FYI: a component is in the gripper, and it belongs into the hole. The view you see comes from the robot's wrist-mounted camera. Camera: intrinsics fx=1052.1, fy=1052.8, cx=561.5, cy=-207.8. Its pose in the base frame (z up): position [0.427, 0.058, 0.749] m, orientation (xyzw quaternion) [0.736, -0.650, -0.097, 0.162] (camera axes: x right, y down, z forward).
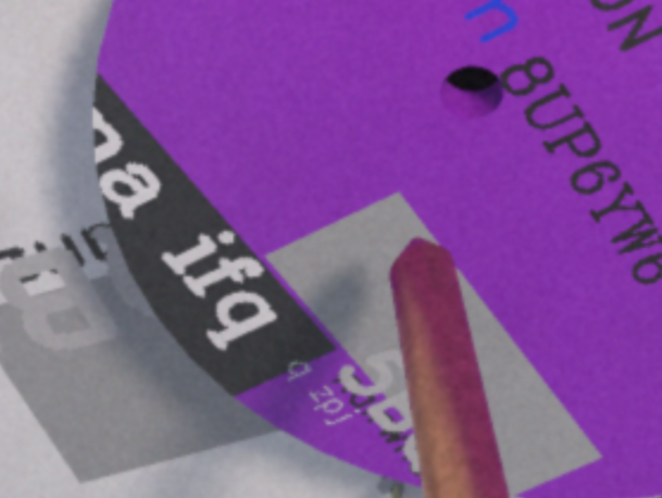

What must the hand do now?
Tilt the component's rear end 11.4 degrees left and 2.1 degrees to the far side, pivoting on its leading end. Move the component 5.5 mm right and 12.1 mm to the near side. Then guide it straight in.

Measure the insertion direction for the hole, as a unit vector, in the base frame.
[0.00, 0.00, -1.00]

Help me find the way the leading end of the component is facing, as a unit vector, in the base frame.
[-0.05, 0.20, -0.98]

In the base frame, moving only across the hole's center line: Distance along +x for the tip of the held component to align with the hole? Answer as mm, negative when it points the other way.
12.4

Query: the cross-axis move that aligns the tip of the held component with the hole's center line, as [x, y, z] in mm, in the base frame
[12.4, -4.8, 0.0]
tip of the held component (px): [416, 242]
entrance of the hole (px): [471, 92]
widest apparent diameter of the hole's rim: 64 px
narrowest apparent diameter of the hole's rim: 52 px
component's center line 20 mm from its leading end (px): [446, 392]
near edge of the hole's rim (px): [473, 65]
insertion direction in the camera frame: [-0.07, -0.36, 0.93]
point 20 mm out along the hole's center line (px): [469, 216]
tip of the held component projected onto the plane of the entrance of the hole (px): [422, 173]
